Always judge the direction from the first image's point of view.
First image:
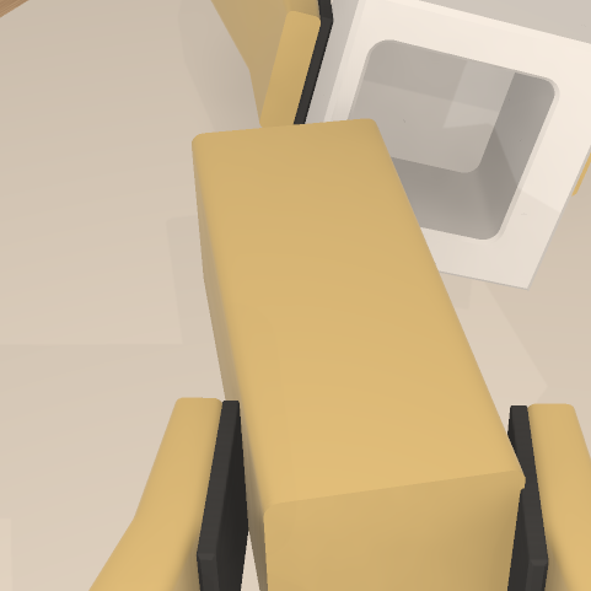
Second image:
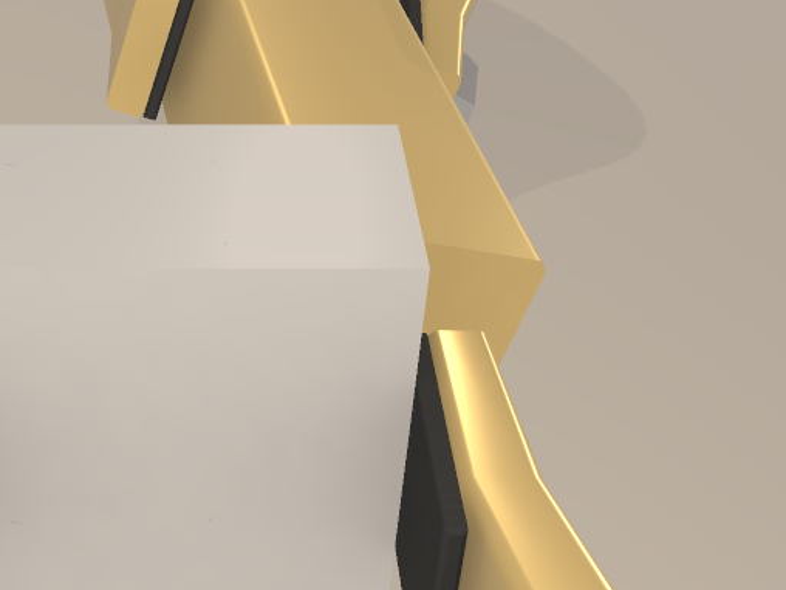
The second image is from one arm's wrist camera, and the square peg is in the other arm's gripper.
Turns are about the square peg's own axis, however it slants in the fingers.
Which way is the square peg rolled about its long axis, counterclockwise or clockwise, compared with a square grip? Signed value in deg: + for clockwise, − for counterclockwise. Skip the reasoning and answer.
0
